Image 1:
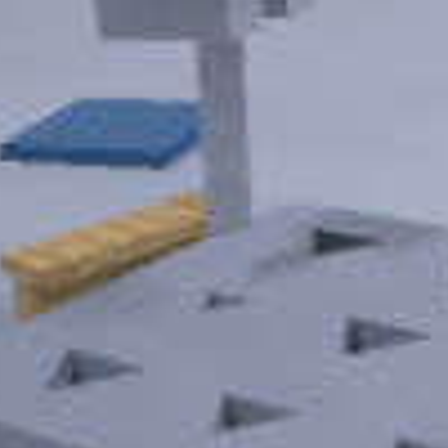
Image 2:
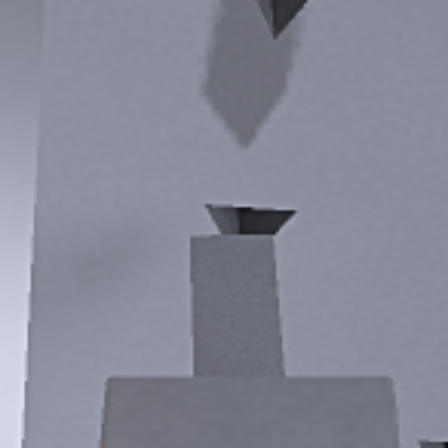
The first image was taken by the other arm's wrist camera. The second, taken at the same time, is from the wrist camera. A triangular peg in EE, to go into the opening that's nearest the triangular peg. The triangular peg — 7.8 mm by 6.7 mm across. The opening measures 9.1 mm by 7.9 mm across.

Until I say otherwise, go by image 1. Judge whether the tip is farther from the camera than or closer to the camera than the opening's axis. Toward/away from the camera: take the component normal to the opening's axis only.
farther
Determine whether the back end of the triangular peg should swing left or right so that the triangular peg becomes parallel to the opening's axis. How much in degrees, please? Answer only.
left, 0.4°
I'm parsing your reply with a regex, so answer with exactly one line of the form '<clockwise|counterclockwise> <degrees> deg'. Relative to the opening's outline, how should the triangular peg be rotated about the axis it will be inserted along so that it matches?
clockwise 6.7 deg
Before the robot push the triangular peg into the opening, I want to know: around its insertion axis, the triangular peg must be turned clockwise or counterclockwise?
Clockwise
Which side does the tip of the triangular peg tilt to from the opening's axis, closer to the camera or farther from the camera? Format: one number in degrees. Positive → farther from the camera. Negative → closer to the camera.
-0.5
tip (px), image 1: (222, 231)
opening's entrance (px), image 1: (221, 301)
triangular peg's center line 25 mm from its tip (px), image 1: (213, 70)
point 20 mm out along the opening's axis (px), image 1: (213, 175)
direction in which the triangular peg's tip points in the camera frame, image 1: [0.06, 0.91, 0.41]
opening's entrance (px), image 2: (247, 229)
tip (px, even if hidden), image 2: (231, 250)
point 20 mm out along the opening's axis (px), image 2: (255, 358)
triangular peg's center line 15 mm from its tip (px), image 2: (237, 351)
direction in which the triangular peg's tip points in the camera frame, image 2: [-0.04, -0.67, 0.74]
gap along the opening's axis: 10 mm
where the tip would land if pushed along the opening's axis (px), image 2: (228, 192)
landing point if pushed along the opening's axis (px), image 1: (226, 289)
